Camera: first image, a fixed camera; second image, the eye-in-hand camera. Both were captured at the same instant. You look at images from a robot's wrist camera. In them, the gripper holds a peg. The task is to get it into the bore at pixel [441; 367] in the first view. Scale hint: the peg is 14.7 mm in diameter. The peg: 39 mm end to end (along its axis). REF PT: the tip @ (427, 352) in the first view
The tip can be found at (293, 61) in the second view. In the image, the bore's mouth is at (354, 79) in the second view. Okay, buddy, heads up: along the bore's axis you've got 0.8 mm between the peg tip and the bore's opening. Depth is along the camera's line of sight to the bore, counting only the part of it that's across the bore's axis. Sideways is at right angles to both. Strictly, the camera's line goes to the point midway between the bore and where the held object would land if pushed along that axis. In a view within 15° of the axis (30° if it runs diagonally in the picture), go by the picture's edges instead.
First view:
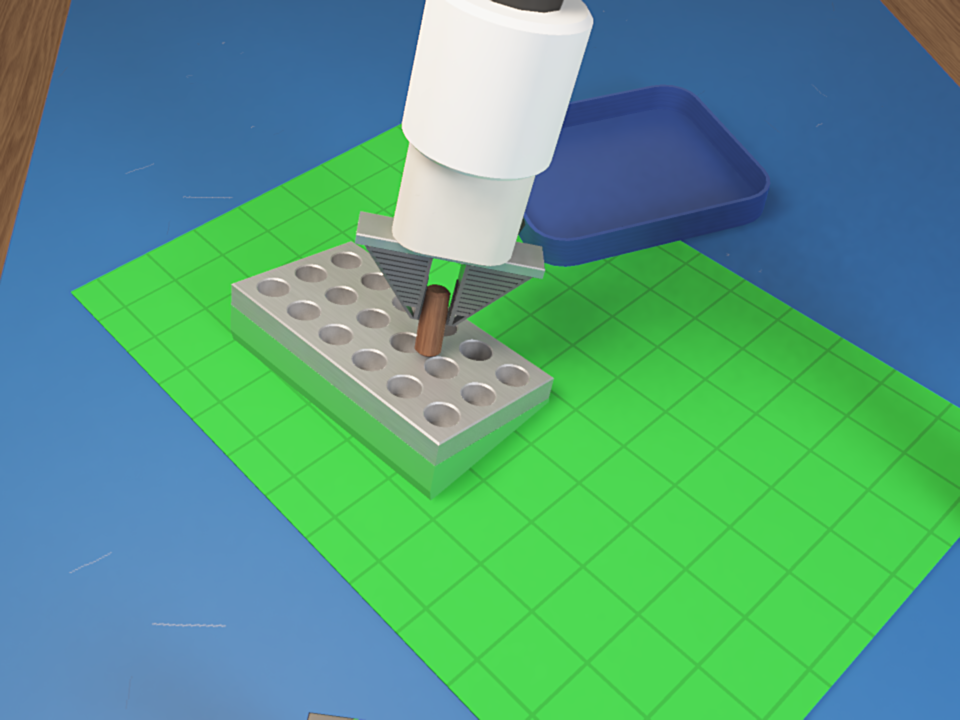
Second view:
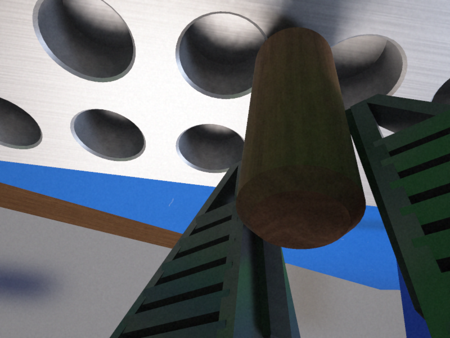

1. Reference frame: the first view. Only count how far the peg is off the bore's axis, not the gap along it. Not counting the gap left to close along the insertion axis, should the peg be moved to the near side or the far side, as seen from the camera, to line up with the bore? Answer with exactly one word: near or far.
near
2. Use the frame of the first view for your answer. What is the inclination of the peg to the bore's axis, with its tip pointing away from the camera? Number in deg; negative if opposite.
-7
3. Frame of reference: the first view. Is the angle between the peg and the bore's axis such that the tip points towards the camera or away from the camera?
towards
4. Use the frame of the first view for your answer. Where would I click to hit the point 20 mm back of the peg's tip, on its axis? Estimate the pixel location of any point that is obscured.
(432, 319)
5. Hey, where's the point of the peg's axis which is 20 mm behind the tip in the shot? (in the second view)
(295, 122)
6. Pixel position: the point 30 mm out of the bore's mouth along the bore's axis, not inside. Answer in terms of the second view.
(393, 200)
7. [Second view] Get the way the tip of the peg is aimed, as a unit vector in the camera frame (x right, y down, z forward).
[0.13, -0.71, 0.70]
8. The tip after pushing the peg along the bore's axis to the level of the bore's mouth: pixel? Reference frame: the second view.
(292, 59)
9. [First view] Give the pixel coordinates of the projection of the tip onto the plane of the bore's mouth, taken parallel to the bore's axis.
(427, 353)
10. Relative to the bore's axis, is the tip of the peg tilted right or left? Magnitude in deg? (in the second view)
1° right
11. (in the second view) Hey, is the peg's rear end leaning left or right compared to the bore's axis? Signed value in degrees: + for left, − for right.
1
